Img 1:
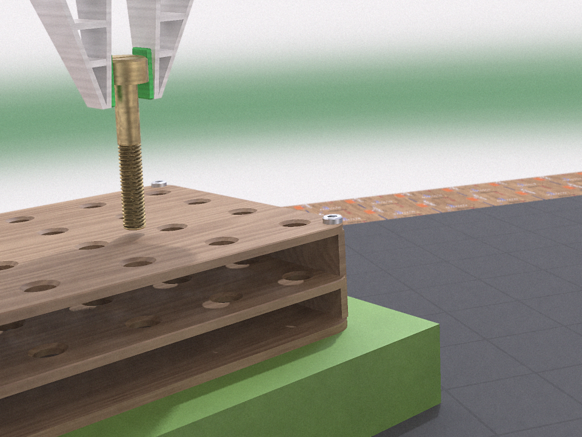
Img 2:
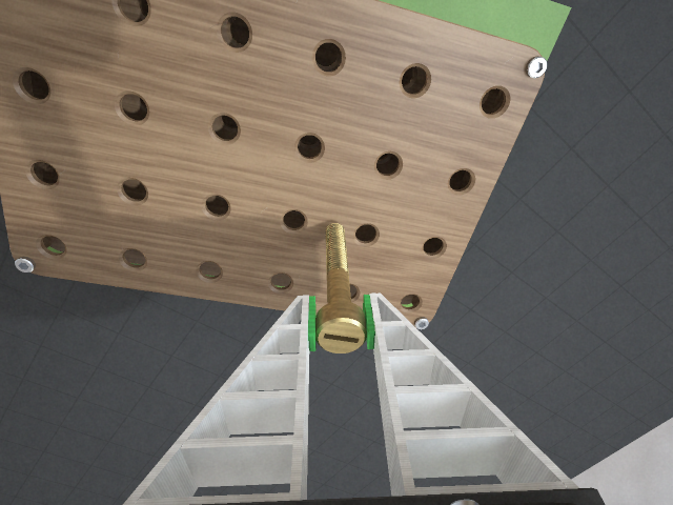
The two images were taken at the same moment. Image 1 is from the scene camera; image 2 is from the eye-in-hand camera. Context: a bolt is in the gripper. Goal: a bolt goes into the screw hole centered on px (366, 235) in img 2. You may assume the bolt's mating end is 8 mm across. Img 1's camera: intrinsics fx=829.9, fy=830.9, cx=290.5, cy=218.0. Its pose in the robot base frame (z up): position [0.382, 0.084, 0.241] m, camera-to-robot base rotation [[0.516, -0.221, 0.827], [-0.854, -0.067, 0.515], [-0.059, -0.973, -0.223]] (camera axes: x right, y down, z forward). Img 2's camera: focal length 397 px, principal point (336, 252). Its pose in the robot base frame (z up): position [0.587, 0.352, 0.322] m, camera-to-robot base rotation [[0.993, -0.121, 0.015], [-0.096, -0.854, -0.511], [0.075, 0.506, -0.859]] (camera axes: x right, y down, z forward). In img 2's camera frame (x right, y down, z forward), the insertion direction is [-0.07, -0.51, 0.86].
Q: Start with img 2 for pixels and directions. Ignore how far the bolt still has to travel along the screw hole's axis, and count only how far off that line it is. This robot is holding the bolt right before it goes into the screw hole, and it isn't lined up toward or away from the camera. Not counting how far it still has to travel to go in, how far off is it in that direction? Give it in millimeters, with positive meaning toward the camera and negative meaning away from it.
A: +6.9 mm
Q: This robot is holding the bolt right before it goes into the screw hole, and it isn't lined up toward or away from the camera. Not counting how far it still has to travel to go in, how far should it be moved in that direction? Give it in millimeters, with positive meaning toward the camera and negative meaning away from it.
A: -6.9 mm
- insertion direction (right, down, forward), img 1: [0.06, 0.97, 0.22]
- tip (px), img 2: (335, 230)
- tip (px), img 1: (134, 227)
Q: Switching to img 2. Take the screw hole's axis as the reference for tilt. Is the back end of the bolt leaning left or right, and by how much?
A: Left, 3.4°
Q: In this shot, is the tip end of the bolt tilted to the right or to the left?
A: It's tilted to the right.
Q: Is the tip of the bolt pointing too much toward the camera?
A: Yes
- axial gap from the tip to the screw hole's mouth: 2.8 mm
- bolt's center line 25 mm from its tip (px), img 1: (130, 156)
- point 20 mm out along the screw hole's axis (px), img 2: (373, 260)
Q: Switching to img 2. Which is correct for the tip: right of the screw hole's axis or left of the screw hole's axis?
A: left
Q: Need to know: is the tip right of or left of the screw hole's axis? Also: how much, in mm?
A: 12.3 mm left
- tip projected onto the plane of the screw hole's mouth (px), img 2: (334, 227)
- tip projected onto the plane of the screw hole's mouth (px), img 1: (135, 234)
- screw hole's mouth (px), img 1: (171, 227)
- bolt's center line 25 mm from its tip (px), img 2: (337, 268)
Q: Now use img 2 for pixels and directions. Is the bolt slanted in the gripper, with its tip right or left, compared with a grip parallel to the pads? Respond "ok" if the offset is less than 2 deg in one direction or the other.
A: ok
